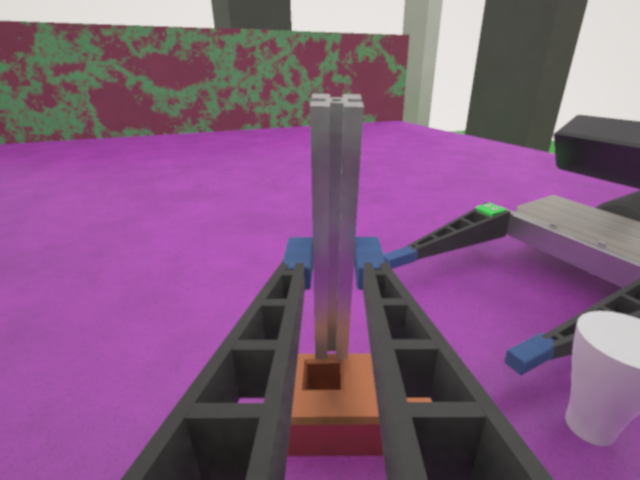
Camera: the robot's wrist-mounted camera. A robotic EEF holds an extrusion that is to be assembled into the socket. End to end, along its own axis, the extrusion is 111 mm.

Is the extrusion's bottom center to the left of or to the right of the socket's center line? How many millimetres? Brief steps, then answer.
Bottom at (331, 345), socket at (323, 373)
Gap along the axis ≈ 4.5 mm
Pushed straight in, it lands at (331, 353)
Its miss has a component of 8.4 px to the right
Scale that way ≈ 2.16 px/mm
Offset = 8.4 / 2.16 = 3.9 mm
=> right, 3.9 mm

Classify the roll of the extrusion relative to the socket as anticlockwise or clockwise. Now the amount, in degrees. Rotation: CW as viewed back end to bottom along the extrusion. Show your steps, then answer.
Across its bottom, its midline runs from (315, 345) to (347, 346)
Matched to the socket, that would run from (315, 345) to (347, 346)
So it's rolled about 0°
=> 0 deg

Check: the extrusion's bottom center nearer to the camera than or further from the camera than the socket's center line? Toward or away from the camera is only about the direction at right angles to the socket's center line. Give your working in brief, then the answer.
Bottom at (331, 345), socket at (323, 373)
Gap along the axis ≈ 4.5 mm
Pushed straight in, it lands at (331, 353)
Its miss has a component of 20.5 px further from the camera
Scale that way ≈ 1.59 px/mm
Offset = 20.5 / 1.59 = 12.9 mm
=> further

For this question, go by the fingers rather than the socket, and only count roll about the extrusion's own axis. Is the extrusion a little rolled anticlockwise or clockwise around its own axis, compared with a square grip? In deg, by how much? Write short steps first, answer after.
Across its bottom, its midline runs from (315, 345) to (347, 346)
Square in the fingers, that would run from (315, 345) to (347, 346)
So it's rolled about 0°
=> 0 deg

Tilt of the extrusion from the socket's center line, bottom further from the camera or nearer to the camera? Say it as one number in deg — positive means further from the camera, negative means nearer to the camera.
9

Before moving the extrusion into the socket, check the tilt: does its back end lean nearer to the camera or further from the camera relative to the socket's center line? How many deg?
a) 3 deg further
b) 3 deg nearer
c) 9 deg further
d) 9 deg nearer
d

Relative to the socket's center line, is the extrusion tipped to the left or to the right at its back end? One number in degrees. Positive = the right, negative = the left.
1
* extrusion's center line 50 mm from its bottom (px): (333, 262)
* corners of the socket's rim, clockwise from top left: (307, 361), (340, 361), (341, 387), (304, 387)
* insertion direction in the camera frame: [0.00, 0.90, 0.44]
